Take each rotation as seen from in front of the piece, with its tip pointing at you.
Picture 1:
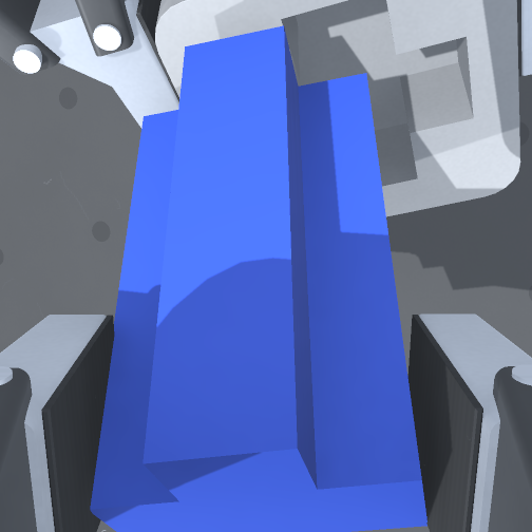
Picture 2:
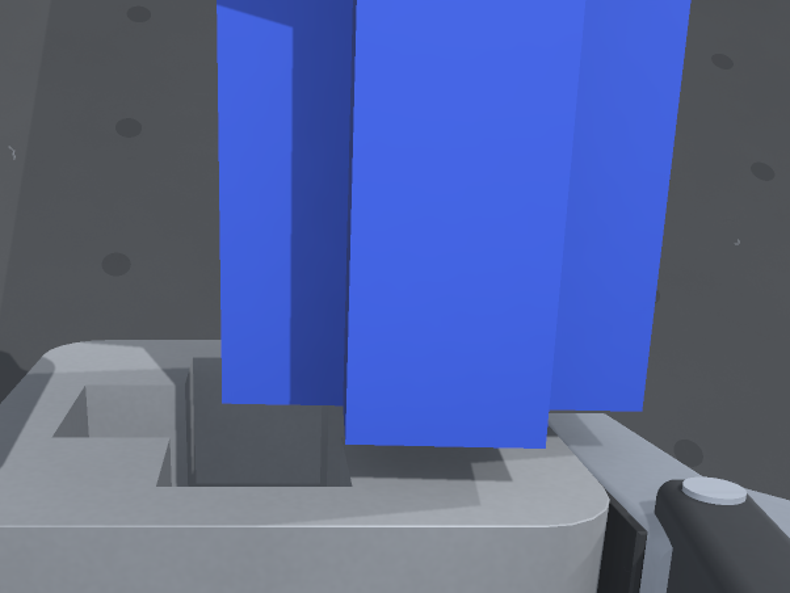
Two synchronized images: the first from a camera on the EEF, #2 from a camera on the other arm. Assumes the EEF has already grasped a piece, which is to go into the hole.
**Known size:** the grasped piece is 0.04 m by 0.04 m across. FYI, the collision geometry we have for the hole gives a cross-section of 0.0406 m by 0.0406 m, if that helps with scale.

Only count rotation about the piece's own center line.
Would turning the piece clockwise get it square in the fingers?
no
